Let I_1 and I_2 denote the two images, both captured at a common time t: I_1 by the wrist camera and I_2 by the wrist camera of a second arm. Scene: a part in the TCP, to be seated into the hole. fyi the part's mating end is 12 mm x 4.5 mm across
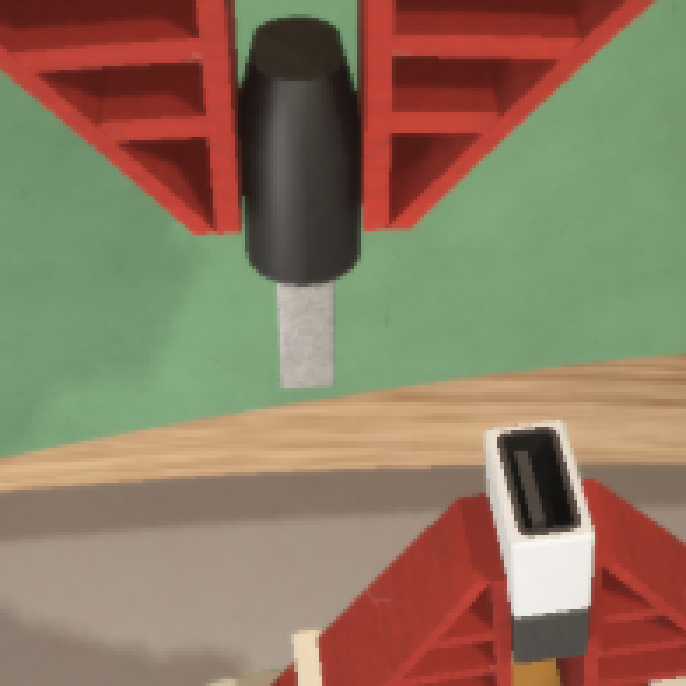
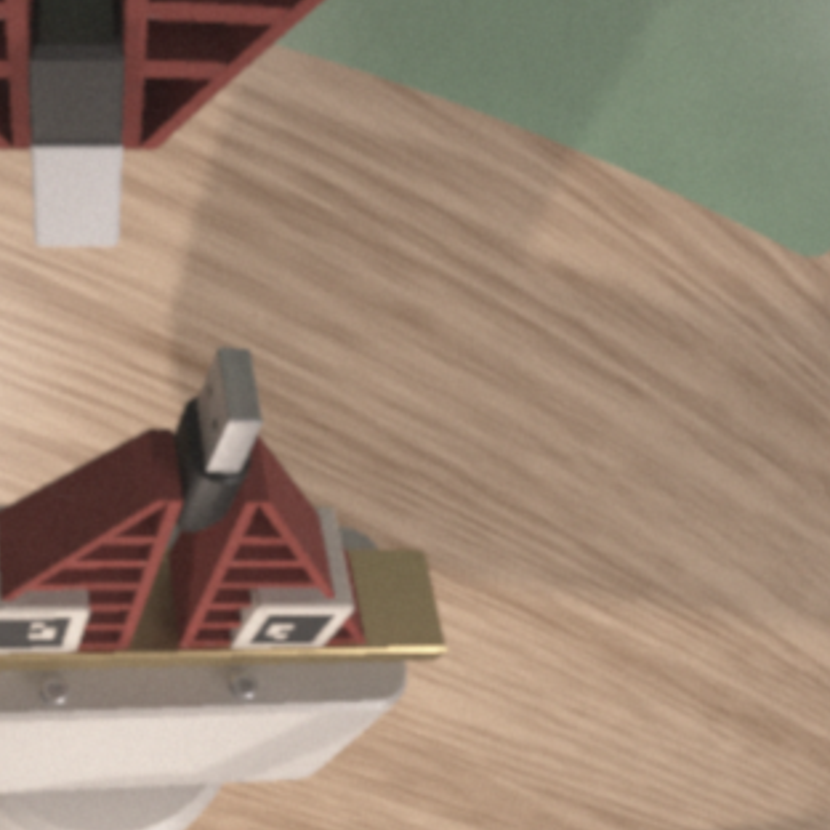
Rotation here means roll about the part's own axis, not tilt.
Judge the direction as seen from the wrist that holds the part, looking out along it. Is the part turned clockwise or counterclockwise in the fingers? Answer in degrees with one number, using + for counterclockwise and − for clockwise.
1.3
